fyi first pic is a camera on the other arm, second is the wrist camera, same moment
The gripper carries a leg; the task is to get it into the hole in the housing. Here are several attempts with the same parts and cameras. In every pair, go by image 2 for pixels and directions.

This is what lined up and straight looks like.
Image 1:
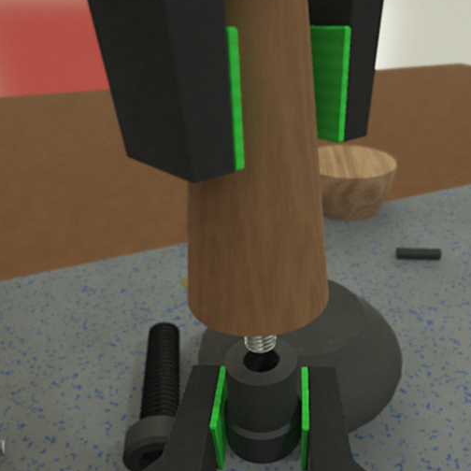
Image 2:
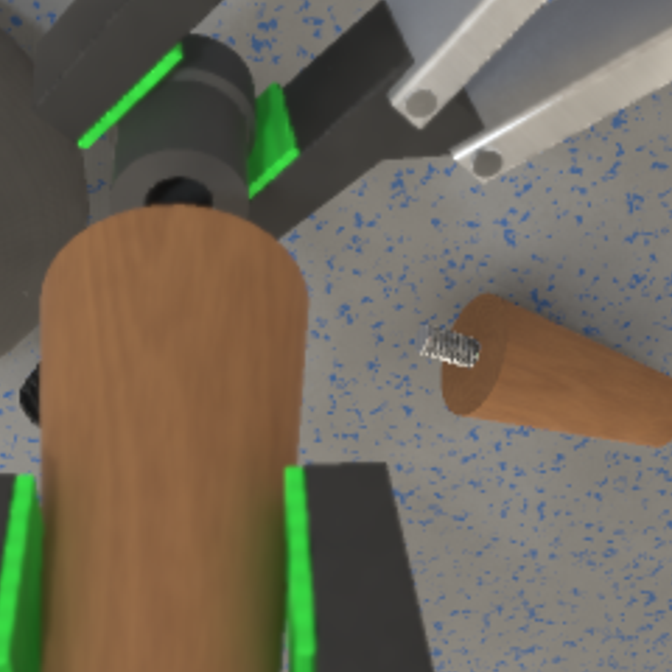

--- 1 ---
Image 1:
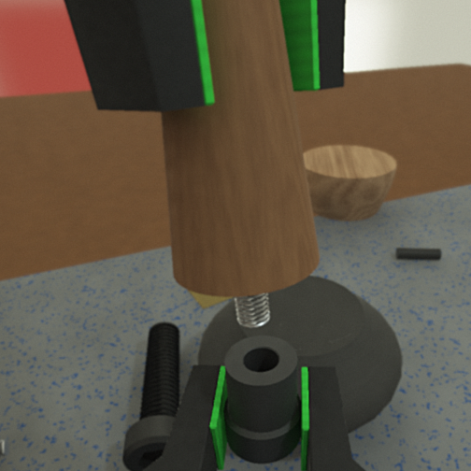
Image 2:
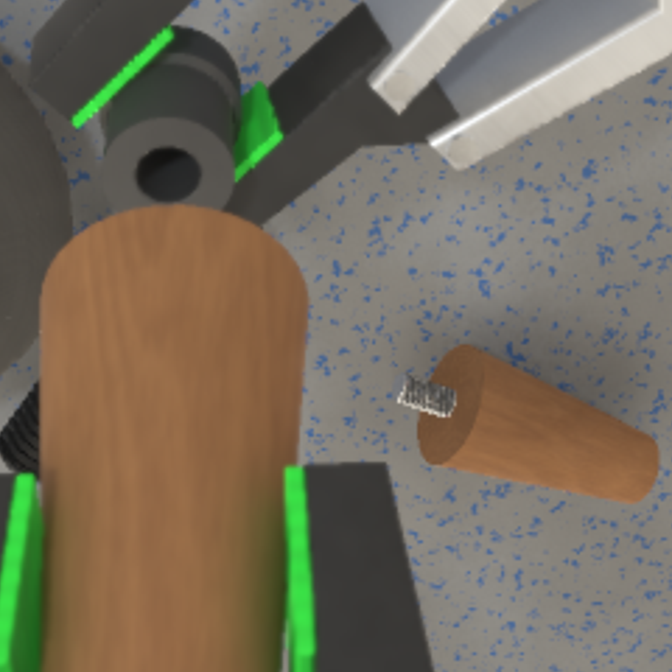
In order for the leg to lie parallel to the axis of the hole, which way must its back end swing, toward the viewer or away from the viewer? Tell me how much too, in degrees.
toward, 6.1°
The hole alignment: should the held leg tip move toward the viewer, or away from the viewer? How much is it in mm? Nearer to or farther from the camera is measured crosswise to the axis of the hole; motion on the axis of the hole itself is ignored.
toward, 0.1 mm
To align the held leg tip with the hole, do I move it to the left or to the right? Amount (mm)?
left, 1.7 mm
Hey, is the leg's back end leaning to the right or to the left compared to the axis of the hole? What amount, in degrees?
left, 0.2°
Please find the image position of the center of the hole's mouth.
(168, 176)
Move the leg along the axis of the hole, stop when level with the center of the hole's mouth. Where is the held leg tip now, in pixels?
(180, 177)
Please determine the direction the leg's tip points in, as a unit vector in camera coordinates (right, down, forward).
[-0.03, -0.60, 0.80]
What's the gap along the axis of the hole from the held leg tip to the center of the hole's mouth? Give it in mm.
13.6 mm

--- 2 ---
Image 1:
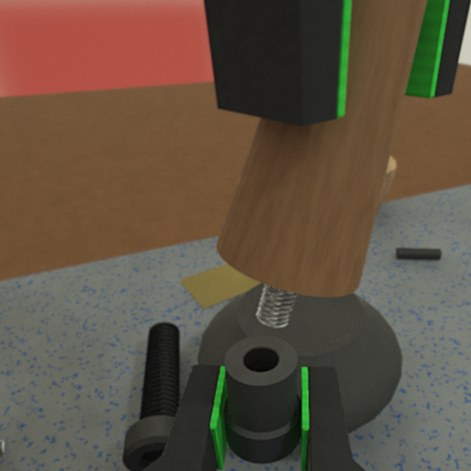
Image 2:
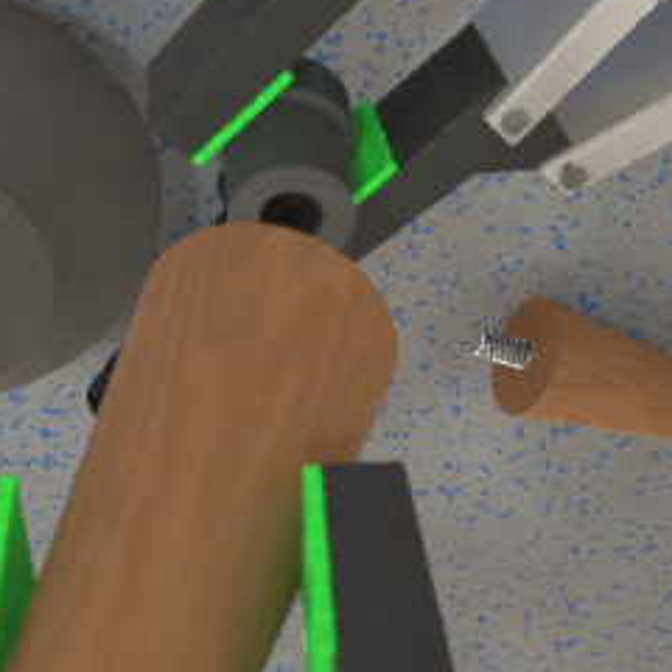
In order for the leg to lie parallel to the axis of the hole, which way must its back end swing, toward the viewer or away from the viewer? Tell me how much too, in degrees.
away, 6.4°
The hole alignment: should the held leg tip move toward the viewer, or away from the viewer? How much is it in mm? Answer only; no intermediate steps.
away, 4.4 mm
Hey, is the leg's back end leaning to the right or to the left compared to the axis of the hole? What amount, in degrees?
left, 15.8°
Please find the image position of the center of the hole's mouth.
(291, 218)
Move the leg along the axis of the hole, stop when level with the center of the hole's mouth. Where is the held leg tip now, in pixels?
(290, 194)
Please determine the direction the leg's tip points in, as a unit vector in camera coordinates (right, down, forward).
[0.24, -0.51, 0.83]
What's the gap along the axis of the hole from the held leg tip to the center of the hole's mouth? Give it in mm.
14.9 mm

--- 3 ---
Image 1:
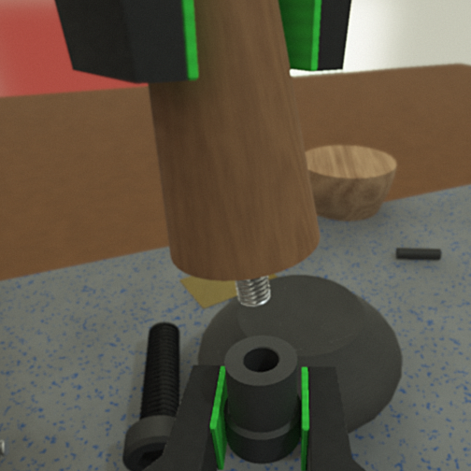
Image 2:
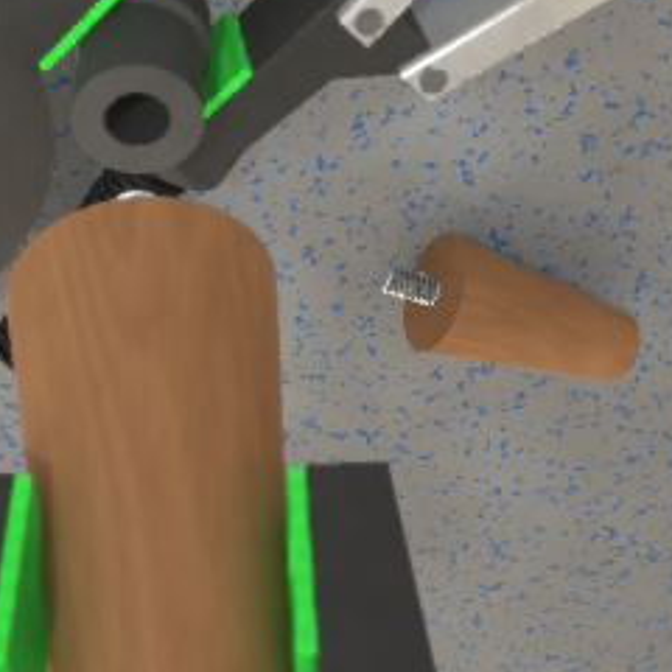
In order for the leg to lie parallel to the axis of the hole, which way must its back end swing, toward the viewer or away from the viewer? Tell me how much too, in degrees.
toward, 2.5°
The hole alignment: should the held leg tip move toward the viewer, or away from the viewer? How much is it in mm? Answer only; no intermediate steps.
toward, 1.3 mm
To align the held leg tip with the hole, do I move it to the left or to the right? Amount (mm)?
left, 0.3 mm
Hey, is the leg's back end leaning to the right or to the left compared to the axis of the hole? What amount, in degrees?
right, 4.6°
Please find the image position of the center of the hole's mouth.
(137, 121)
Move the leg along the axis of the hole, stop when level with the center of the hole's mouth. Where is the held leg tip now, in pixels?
(139, 128)
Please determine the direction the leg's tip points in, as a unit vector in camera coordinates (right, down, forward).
[-0.14, -0.65, 0.75]
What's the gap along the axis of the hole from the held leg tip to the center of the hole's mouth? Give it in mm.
18.6 mm

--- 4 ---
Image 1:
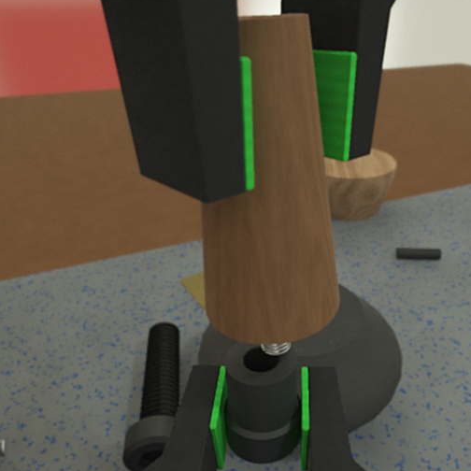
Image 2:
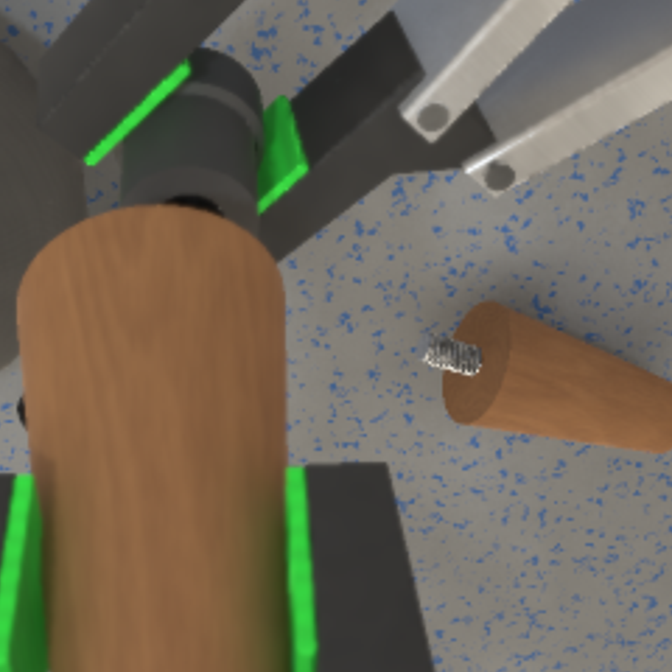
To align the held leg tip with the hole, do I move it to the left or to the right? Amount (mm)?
right, 5.4 mm
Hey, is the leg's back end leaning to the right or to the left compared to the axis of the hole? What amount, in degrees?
right, 3.6°
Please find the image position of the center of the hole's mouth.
(189, 223)
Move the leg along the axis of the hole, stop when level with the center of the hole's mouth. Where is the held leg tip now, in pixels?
(148, 224)
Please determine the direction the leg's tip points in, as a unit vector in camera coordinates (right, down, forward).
[-0.11, -0.60, 0.80]
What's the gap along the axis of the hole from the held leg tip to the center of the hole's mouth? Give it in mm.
1.2 mm

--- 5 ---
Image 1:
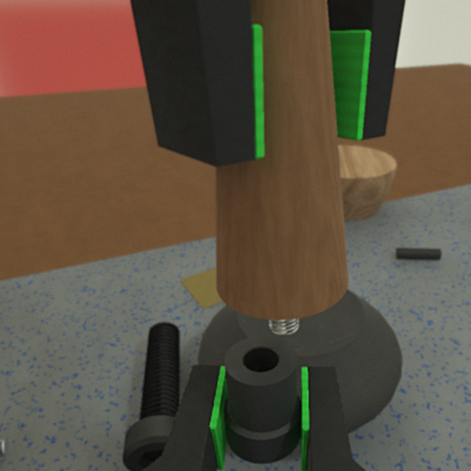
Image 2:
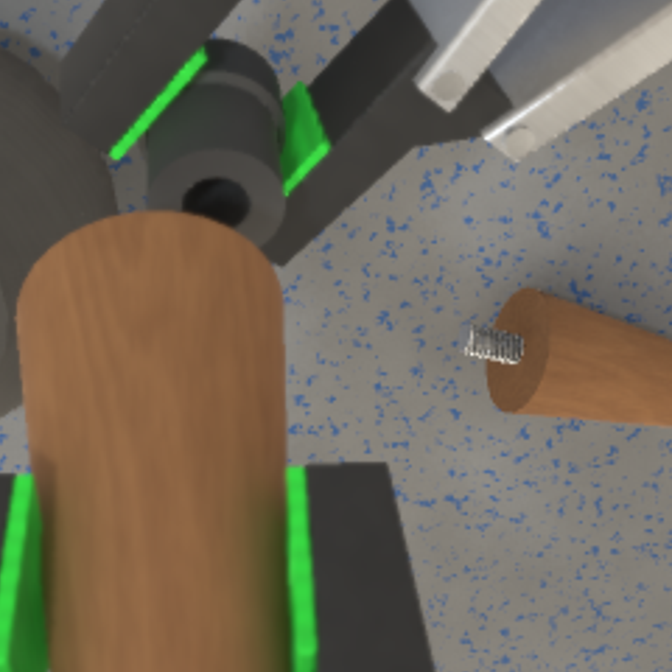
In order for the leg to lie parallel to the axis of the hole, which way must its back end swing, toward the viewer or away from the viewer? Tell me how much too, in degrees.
away, 0.3°
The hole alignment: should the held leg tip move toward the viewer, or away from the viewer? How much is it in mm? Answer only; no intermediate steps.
toward, 1.9 mm
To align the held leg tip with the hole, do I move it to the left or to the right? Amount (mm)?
right, 9.4 mm
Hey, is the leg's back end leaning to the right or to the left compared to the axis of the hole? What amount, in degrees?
right, 2.5°
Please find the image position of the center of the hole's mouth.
(216, 206)
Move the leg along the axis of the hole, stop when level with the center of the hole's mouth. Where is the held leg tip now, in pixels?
(147, 219)
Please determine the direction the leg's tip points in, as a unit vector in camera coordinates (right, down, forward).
[-0.12, -0.57, 0.82]
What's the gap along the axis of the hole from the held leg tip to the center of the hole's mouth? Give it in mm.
4.7 mm
